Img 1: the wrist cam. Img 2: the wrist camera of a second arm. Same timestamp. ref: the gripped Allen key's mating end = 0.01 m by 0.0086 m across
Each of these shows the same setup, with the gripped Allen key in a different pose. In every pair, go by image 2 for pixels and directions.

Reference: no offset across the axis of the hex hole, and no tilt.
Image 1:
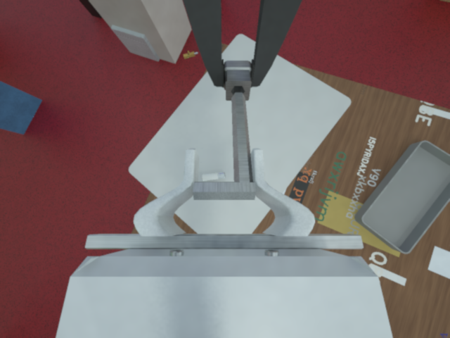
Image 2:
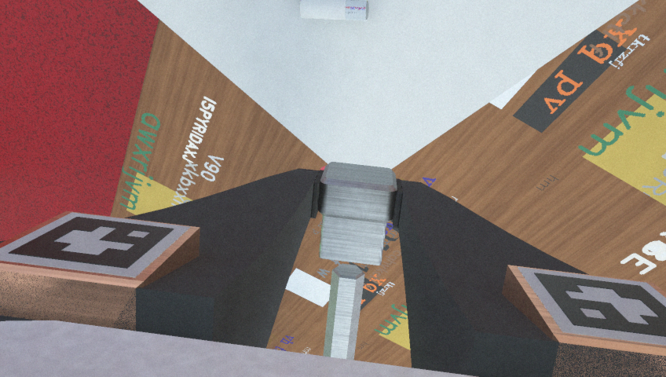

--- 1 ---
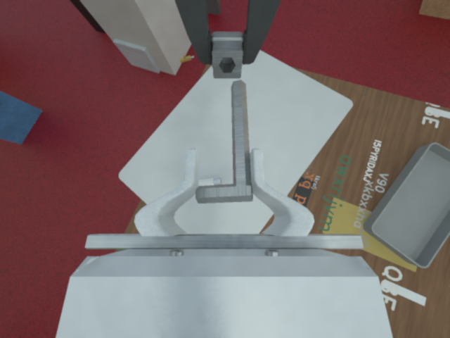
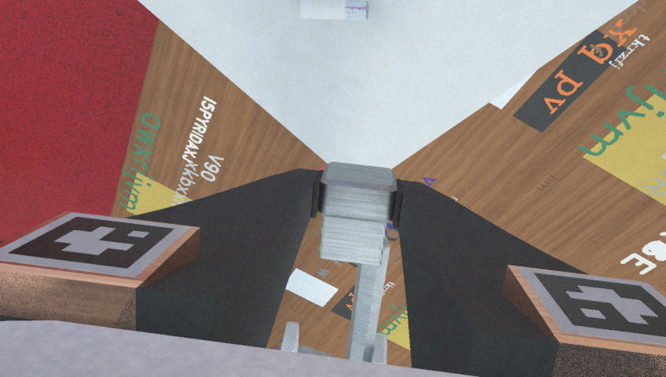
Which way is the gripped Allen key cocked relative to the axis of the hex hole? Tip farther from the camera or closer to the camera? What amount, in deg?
16 degrees closer
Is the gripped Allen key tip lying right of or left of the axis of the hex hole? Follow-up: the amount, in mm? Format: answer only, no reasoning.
7.2 mm right
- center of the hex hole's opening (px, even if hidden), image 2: [351, 249]
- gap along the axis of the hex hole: 1.3 mm

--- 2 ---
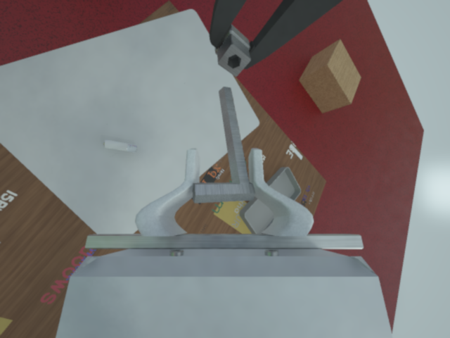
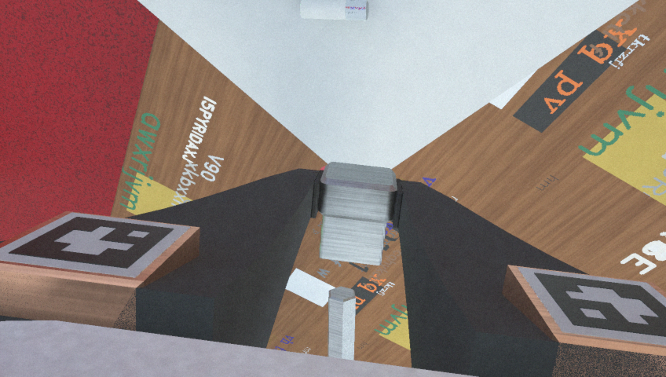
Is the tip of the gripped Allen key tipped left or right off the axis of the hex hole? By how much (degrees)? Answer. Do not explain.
5 degrees left
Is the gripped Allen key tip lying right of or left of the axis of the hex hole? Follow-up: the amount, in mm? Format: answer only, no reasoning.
1.3 mm left
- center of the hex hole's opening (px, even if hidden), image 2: [351, 249]
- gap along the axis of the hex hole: 21.1 mm

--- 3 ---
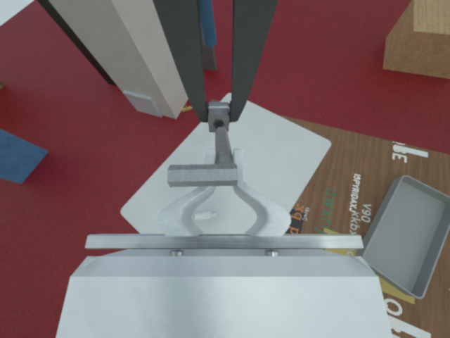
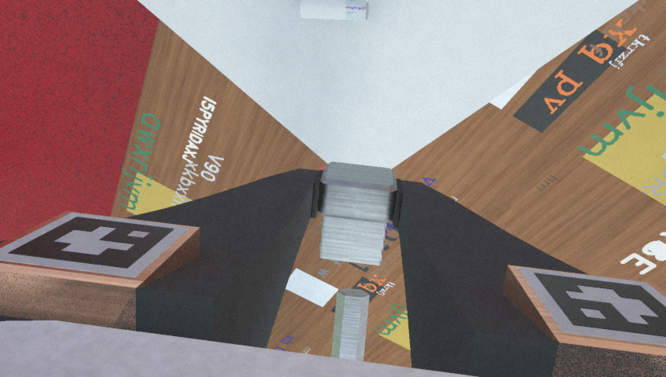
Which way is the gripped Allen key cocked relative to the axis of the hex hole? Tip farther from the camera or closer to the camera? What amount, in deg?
17 degrees farther
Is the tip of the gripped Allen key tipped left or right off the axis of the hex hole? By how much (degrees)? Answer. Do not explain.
1 degree left
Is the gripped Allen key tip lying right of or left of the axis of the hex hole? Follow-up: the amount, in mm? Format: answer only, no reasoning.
2.2 mm right
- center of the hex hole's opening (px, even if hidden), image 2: [351, 249]
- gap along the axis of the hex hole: 13.7 mm
